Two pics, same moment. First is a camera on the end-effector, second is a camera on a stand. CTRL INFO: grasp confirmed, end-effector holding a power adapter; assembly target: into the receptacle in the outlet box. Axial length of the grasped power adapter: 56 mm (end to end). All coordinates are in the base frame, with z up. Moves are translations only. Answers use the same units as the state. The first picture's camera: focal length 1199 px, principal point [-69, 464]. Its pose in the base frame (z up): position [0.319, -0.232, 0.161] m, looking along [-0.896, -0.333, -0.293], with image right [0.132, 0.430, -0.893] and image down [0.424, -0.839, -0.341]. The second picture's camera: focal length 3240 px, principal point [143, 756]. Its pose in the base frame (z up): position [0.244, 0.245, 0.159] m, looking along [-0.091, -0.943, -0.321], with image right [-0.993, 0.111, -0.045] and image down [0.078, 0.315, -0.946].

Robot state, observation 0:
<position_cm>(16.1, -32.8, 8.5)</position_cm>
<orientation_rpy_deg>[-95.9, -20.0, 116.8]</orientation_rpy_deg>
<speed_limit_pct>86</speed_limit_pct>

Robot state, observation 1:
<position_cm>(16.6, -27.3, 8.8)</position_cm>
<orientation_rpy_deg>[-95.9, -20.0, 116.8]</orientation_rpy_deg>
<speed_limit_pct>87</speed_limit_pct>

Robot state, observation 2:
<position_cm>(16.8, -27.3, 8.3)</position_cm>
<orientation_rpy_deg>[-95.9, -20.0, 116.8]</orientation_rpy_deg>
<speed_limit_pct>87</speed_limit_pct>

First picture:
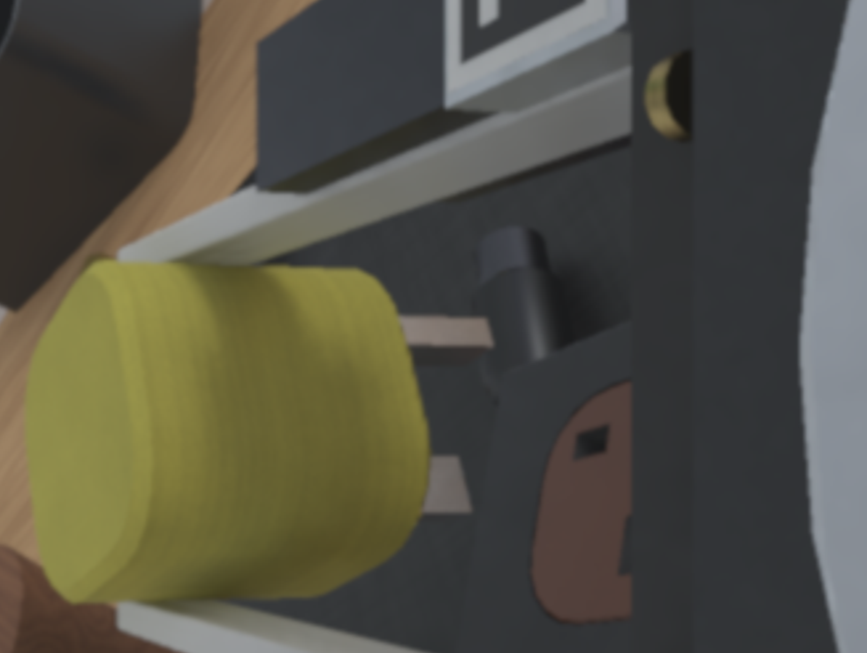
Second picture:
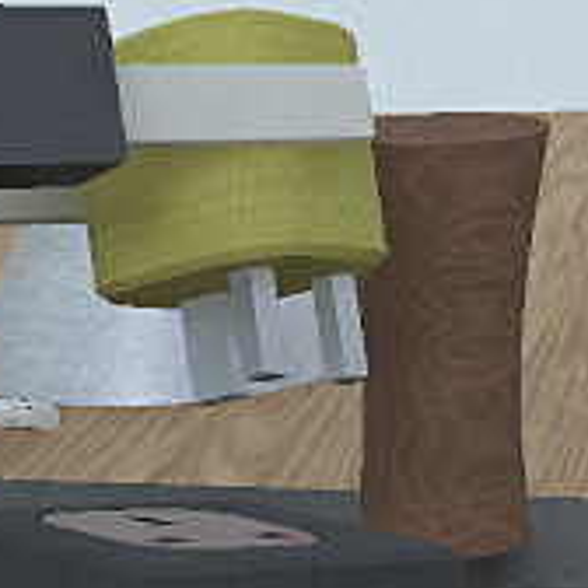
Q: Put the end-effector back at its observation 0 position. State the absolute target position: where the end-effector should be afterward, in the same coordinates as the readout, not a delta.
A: (16.1, -32.8, 8.5)
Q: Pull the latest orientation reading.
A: [-95.9, -20.0, 116.8]
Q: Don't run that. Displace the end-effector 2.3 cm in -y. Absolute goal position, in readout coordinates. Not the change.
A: (16.8, -29.6, 8.3)
